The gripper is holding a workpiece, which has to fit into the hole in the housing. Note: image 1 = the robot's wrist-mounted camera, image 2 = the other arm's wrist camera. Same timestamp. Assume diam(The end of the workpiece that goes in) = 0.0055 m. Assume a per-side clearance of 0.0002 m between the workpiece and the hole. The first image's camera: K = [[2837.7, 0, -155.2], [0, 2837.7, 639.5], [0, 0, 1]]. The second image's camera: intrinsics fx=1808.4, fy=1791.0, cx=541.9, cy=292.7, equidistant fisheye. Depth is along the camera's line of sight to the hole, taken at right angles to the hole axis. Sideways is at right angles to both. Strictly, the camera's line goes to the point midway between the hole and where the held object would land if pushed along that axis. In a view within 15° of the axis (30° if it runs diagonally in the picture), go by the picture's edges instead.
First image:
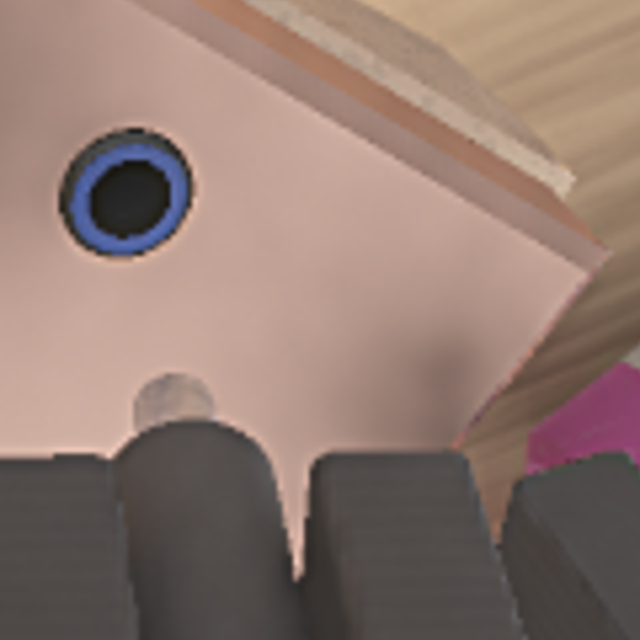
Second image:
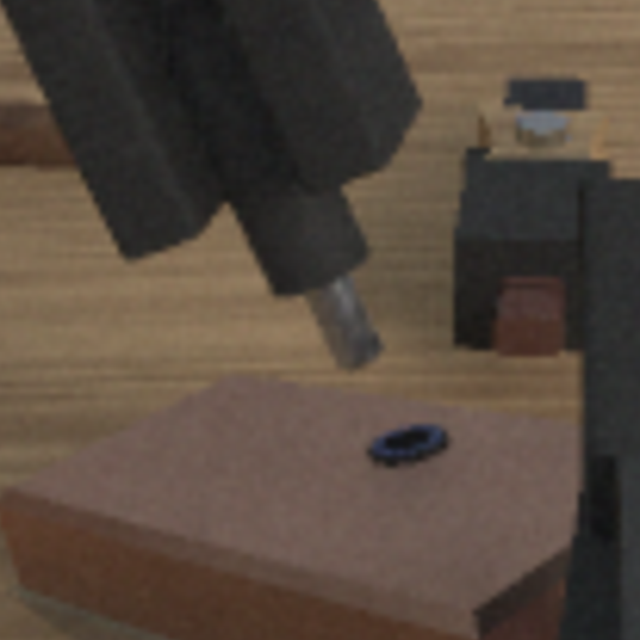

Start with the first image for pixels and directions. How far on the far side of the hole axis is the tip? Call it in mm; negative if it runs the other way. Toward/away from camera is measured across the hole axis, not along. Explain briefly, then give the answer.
The first image: tip at (172, 402), hole at (129, 199)
The second image: tip at (363, 361), hole at (407, 440)
Let g be the gap along the axis, d the offset away from the first image's camera, and s the offset to the right in the first image
s ≈ -4.5 mm
In the first image it looks 12.9 mm out along the axis: 0.49 g + 0.87 d + 0.02 s = 12.9
In the second image it looks 9.3 mm out along the axis: 0.93 g - 0.35 d + 0.08 s = 9.3
Solving: g = 13.2 mm, d = 7.5 mm
Answer: +7.5
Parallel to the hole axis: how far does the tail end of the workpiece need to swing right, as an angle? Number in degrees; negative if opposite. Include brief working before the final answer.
Tip at (172, 402)
20 mm back along its center line: (201, 576)
If it were straight, that would be at (260, 557)
The difference has a component of 60.8 px left
At about 16.5 px/mm, that's 60.8 / 16.5 = 3.7 mm
Its tail end leans asin(3.7 / 20) = 11° that way, so its tip points right
Answer: +11
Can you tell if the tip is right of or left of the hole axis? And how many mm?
Left, 4.5 mm
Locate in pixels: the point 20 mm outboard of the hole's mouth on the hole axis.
(210, 330)
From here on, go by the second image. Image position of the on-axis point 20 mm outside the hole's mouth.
(367, 276)
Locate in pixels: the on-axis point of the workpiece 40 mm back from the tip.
(206, 23)
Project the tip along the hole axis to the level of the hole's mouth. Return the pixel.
(390, 472)
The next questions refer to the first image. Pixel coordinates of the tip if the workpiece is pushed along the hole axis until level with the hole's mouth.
(121, 313)
